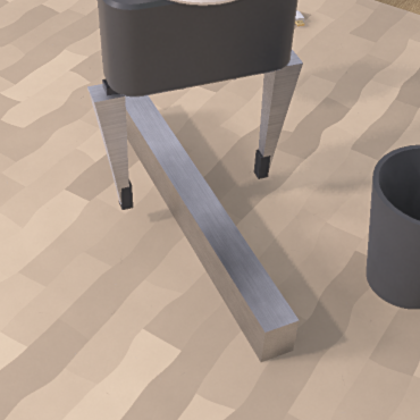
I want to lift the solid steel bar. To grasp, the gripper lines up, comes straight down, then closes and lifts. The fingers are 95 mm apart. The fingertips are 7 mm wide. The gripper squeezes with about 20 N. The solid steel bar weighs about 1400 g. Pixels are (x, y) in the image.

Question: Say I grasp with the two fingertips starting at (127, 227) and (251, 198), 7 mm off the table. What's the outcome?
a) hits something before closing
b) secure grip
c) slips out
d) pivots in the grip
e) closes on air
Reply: b
